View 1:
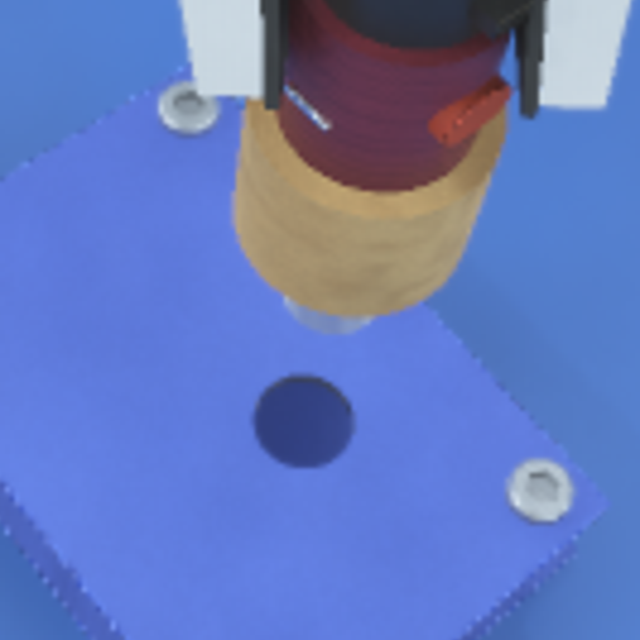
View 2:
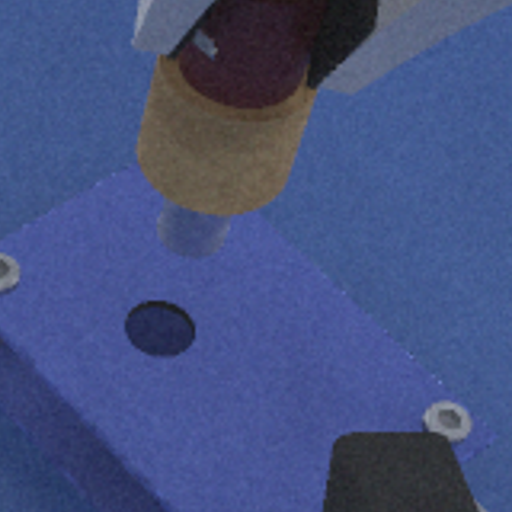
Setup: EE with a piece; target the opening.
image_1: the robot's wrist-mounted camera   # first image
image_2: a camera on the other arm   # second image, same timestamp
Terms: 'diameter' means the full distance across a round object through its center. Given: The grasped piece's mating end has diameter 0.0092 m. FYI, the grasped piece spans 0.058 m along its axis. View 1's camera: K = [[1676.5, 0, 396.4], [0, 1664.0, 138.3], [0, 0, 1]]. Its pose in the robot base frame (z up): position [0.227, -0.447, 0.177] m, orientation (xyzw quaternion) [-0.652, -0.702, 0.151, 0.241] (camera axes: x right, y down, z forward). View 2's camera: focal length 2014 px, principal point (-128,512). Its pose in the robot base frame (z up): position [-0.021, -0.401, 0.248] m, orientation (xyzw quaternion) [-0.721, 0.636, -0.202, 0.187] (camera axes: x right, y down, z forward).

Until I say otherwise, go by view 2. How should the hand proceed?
Move the piece 2.6 mm further from the camera. Then guide it straight in.
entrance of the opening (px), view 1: (303,420)
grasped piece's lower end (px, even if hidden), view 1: (332,290)
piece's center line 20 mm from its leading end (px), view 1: (359,181)
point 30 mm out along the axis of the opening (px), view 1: (336,289)
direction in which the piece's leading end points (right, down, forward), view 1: [-0.14, 0.52, 0.84]
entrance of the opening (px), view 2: (160,328)
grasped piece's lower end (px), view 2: (190,233)
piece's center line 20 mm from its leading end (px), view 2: (220,129)
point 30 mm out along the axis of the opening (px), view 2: (199,191)
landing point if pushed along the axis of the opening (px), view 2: (159,342)
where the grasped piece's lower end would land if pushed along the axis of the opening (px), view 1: (306,397)

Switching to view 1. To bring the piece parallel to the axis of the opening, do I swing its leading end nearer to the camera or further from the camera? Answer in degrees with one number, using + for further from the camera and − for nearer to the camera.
-0.5

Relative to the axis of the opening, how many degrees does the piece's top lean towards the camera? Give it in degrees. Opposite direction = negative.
0.5
